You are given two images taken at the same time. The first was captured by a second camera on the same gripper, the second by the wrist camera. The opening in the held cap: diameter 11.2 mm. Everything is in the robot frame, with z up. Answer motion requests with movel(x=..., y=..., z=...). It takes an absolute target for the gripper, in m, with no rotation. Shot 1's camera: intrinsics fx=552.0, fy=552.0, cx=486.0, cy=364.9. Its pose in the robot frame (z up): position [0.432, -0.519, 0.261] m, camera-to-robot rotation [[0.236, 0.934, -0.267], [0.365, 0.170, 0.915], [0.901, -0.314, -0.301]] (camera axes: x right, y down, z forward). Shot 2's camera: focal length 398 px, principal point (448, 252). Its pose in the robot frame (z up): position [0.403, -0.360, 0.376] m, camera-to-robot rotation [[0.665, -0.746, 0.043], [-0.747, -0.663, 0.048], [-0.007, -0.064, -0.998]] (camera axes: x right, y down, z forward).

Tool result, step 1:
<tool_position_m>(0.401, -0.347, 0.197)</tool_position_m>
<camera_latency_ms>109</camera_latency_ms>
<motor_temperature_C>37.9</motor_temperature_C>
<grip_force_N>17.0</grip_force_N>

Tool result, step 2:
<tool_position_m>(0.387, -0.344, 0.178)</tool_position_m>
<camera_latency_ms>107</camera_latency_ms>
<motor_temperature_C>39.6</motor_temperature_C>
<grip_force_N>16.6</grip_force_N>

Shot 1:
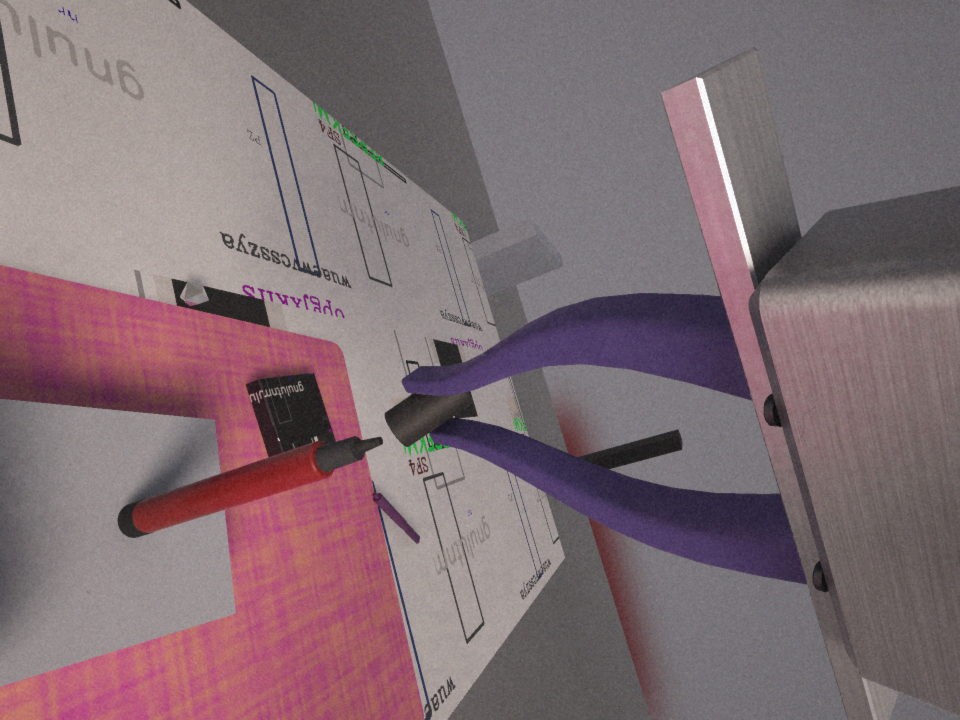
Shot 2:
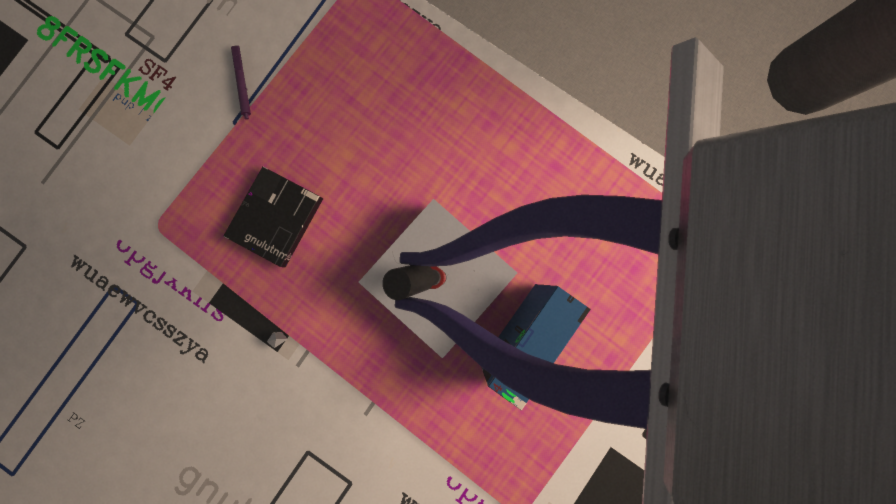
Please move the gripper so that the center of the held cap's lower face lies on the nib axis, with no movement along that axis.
movel(x=0.390, y=-0.347, z=0.178)
